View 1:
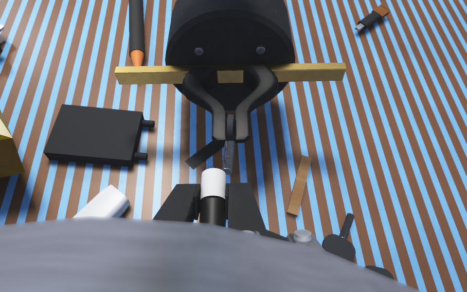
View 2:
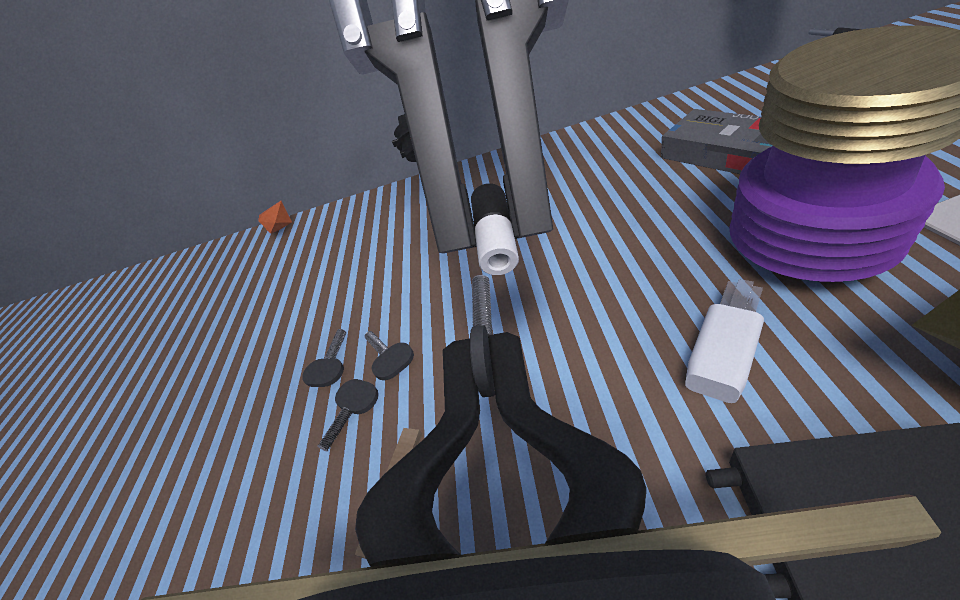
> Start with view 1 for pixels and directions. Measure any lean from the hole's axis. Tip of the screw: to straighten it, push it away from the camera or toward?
Away
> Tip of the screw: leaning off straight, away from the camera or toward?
Toward
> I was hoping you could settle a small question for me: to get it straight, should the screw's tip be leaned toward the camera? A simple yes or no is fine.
No
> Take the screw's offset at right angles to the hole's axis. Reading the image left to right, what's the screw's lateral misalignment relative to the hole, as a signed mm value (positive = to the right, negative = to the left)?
+5.9 mm
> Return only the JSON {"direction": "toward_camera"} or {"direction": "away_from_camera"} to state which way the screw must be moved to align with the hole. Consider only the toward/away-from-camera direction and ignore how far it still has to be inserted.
{"direction": "toward_camera"}
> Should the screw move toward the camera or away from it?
toward
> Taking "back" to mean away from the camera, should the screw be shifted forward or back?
forward
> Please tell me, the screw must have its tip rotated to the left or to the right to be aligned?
To the right.
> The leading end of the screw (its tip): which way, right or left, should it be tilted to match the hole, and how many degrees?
Right, 5°
